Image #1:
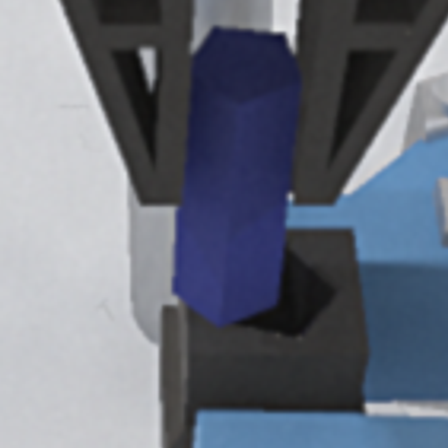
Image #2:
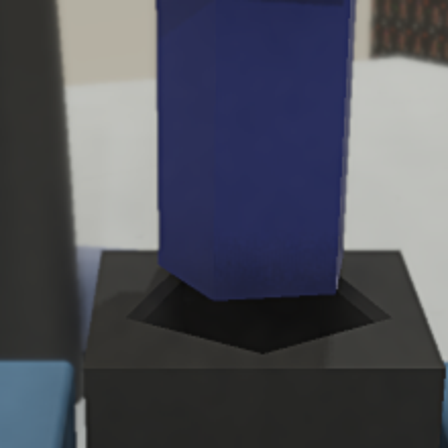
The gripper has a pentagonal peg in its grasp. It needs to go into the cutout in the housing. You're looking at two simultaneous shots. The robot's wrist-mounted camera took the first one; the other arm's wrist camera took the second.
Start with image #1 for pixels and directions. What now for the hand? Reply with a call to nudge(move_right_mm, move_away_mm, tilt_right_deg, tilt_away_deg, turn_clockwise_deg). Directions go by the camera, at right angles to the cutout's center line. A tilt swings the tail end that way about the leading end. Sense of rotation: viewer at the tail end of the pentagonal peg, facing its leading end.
nudge(4.2, 0.4, 0, 0, -27)

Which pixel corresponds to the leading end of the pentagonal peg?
[225, 286]

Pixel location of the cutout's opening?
[273, 288]

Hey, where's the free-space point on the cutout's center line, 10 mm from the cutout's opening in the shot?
[283, 206]

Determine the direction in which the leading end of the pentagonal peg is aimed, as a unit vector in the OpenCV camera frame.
[-0.01, 0.58, 0.81]

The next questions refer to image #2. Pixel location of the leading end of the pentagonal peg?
[257, 269]

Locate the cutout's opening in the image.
[257, 302]

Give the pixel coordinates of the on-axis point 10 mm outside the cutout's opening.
[262, 74]

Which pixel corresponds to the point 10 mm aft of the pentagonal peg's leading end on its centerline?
[262, 50]

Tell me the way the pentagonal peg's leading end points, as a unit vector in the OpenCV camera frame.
[0.00, 0.86, 0.51]

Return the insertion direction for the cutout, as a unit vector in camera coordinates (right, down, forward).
[0.00, 0.86, 0.51]

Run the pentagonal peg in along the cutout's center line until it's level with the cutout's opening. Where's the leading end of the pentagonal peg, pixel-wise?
[257, 272]

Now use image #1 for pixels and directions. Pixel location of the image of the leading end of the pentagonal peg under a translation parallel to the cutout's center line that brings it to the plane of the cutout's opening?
[225, 287]
